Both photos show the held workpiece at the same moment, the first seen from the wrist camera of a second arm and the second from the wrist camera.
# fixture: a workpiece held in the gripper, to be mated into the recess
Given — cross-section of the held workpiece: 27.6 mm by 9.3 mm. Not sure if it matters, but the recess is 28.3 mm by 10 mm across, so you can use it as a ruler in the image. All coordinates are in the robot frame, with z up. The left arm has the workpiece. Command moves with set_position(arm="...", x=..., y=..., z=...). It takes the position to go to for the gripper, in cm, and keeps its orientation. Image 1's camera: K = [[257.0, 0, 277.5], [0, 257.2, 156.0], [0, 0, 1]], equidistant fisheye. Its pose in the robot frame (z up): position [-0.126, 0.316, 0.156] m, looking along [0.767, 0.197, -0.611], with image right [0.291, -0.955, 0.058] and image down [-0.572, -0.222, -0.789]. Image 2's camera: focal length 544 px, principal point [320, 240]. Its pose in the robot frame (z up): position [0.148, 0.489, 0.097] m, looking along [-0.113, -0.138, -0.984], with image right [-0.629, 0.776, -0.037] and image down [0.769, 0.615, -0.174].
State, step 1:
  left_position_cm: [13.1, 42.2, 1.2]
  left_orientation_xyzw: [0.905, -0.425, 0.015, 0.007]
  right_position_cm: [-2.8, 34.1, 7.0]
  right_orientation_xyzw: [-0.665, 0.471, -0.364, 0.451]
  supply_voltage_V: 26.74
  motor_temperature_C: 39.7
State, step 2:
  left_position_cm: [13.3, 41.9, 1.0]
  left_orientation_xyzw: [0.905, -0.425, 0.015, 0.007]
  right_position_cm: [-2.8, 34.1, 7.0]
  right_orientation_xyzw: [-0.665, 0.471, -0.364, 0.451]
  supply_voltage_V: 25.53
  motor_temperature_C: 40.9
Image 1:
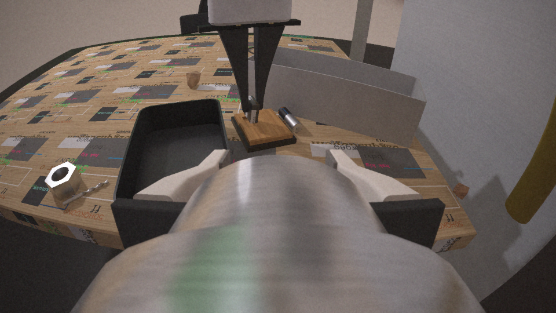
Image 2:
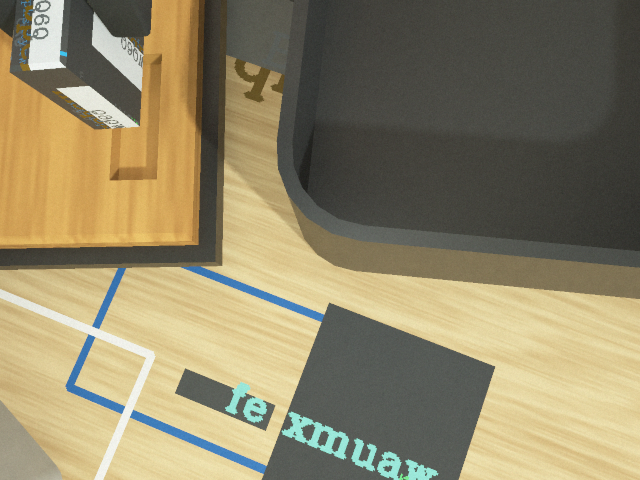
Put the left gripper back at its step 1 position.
set_position(arm="left", x=13.1, y=42.2, z=1.2)
